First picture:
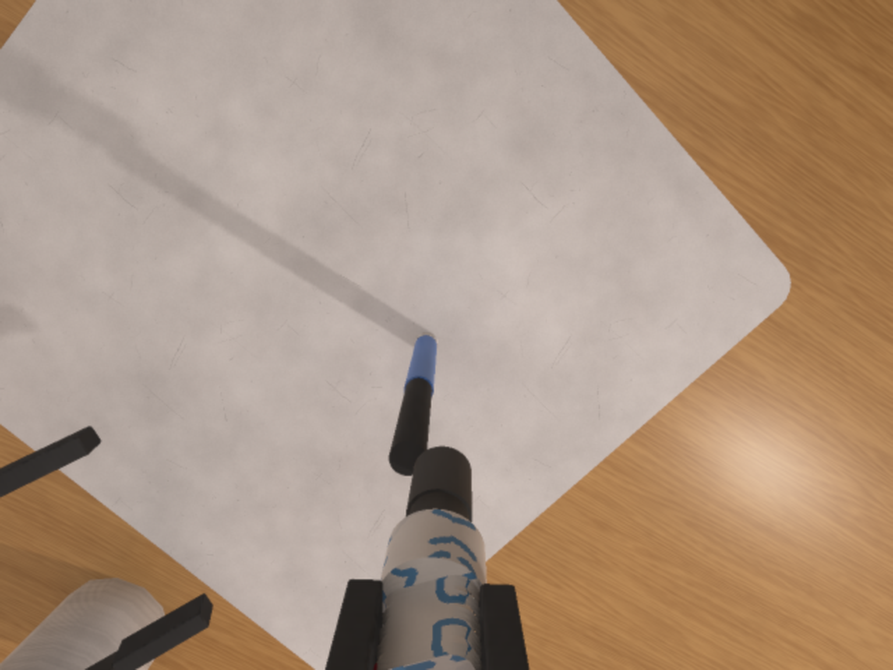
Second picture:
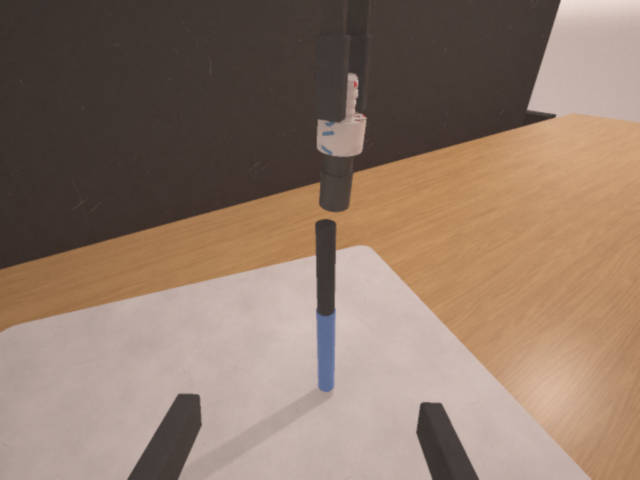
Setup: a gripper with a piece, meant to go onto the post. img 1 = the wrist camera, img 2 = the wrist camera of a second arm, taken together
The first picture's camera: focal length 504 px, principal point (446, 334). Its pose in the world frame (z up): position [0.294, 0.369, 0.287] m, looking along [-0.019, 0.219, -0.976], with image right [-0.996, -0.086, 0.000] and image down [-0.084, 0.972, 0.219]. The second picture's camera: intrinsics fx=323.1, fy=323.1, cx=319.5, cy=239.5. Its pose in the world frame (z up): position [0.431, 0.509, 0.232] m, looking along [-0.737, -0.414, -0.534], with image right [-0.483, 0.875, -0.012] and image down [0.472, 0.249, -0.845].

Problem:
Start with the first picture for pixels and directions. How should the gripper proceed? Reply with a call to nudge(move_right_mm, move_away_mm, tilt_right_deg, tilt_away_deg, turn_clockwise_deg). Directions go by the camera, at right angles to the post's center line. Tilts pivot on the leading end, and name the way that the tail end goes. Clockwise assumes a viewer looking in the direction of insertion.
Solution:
nudge(-10.5, 0.5, 2, -5, 0)
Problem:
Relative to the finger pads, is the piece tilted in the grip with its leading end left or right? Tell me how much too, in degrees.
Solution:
2° right
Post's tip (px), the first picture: (407, 458)
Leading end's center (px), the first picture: (442, 471)
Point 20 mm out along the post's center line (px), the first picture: (401, 494)
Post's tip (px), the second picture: (325, 224)
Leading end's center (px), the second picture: (334, 204)
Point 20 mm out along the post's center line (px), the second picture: (325, 188)
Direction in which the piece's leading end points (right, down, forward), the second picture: [-0.06, 0.80, 0.59]
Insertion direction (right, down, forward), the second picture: [0.01, 0.85, 0.53]
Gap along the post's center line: 7 mm
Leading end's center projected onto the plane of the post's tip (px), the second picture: (333, 215)
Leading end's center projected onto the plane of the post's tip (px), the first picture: (442, 460)
